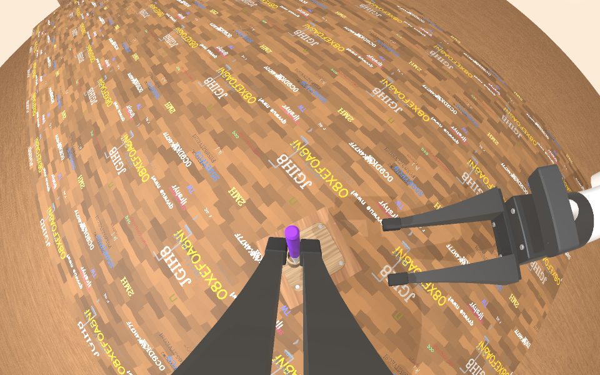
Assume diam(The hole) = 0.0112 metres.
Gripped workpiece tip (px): x=296, y=263
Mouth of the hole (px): x=294, y=255
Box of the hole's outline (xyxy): [287, 248, 301, 262]
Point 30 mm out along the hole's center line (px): x=295, y=251
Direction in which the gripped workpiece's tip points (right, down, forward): [0.00, 0.40, 0.92]
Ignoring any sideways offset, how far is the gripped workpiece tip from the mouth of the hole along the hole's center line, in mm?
Can't tell exactly from nearly end-on: roughly 0 to 17 mm. A side view would help.
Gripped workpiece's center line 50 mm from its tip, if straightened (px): x=297, y=258
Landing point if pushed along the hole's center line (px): x=296, y=264
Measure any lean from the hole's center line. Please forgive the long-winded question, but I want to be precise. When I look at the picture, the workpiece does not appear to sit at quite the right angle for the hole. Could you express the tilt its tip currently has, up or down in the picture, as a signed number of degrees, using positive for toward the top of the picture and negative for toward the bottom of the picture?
-3°
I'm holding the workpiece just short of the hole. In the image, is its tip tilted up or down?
Down
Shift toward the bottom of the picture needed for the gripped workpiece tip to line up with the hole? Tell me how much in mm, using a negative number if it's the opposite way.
-7
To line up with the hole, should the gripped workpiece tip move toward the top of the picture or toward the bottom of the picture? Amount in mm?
Up, 7 mm
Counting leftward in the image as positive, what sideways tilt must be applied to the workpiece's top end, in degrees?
-2°
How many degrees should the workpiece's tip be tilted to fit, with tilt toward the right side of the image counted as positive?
-2°
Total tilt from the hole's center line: 4°
